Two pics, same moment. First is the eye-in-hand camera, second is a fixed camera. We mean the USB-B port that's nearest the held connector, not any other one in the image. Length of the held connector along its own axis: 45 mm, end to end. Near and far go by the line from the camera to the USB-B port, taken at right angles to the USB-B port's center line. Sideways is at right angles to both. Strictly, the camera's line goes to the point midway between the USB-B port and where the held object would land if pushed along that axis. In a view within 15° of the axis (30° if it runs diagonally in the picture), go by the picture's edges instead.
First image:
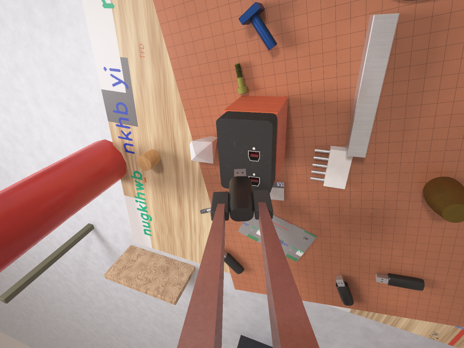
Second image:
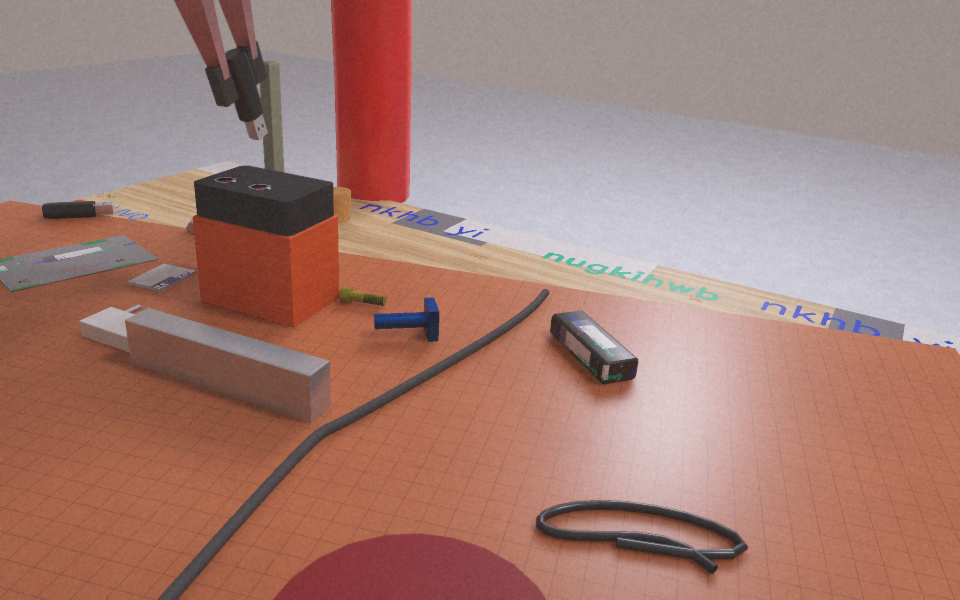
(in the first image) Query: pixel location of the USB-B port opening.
(254, 156)
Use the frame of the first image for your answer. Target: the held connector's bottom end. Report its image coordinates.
(240, 173)
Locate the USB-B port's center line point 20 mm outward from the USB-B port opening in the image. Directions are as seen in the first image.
(246, 168)
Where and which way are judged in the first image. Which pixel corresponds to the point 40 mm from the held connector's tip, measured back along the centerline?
(241, 208)
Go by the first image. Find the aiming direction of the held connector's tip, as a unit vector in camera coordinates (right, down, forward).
[0.01, -0.50, 0.86]
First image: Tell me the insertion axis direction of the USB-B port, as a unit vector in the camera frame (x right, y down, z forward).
[0.33, -0.48, 0.81]
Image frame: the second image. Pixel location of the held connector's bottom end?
(258, 136)
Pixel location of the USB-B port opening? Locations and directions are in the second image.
(258, 186)
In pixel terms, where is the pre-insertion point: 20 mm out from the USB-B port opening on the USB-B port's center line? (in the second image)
(256, 149)
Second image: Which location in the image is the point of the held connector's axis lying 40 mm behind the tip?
(236, 64)
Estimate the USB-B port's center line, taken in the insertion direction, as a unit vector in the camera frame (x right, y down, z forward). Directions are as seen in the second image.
[-0.06, 0.91, 0.42]
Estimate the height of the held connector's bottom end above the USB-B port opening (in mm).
26.6 mm
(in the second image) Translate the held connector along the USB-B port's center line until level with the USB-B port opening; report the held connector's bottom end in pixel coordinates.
(260, 184)
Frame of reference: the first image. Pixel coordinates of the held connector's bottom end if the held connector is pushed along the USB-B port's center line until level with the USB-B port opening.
(250, 157)
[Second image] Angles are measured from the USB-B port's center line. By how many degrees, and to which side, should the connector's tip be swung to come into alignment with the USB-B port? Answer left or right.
12 degrees, left
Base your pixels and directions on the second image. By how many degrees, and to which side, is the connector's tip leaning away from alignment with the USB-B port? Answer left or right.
12 degrees, right
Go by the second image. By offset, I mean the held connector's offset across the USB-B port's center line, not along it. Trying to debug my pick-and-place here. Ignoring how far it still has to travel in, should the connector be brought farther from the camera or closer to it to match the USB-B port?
Closer
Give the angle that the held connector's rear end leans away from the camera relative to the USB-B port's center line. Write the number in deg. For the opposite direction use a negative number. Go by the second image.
-14
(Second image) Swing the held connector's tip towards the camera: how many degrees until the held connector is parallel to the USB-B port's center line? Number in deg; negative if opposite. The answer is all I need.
14
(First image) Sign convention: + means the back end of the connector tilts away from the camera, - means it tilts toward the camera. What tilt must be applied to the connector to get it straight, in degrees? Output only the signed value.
+8
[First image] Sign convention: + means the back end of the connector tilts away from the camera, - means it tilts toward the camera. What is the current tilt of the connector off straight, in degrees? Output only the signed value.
-8
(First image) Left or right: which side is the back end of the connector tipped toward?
Right
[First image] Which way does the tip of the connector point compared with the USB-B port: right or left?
Left
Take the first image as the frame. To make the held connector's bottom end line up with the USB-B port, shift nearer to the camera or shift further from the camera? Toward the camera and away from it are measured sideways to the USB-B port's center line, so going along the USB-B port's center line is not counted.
nearer
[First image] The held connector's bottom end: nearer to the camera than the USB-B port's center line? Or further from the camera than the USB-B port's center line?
further
